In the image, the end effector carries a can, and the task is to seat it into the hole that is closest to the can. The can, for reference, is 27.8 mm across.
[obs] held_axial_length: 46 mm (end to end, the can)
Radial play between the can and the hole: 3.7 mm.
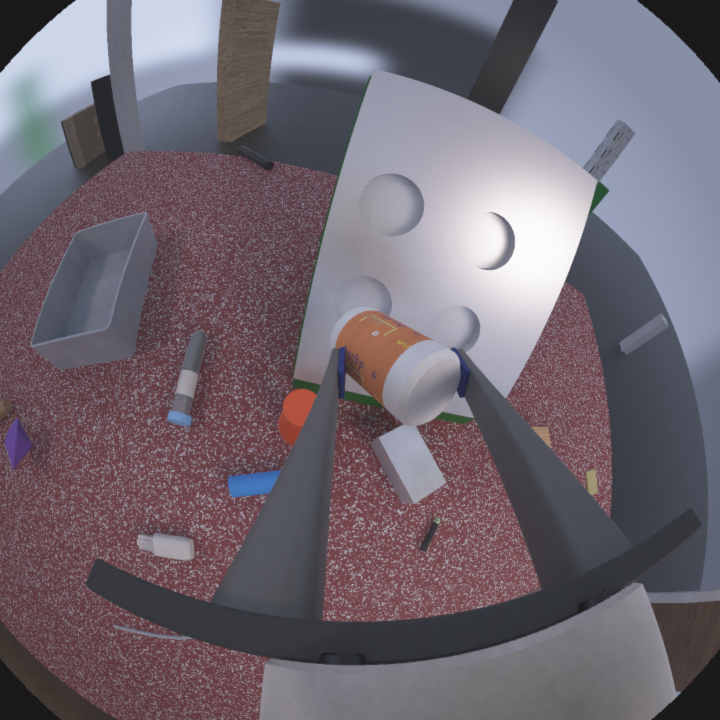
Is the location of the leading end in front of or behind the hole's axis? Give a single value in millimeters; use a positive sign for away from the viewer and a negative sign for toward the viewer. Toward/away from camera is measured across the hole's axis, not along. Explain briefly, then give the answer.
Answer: Leading end at (356, 337), hole at (361, 305)
Gap along the axis ≈ 50.3 mm
Pushed straight in, it lands at (357, 302)
Its miss has a component of 2.9 px toward the viewer
Scale that way ≈ 1.63 px/mm
Offset = 2.9 / 1.63 = 1.8 mm
Answer: -1.8
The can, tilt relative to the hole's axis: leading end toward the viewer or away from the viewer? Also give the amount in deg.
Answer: toward, 2 degrees
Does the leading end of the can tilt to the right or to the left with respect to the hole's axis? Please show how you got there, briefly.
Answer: Leading end at (356, 337)
30 mm back along its center line: (402, 369)
If it were straight, that would be at (355, 374)
The difference has a component of 48.8 px to the right
At about 2.98 px/mm, that's 48.8 / 2.98 = 16.4 mm
Its rear end leans asin(16.4 / 30) = 33° that way, so its leading end points to the left
Answer: left
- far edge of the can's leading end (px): (355, 361)
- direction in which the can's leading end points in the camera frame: [-0.54, -0.45, 0.72]
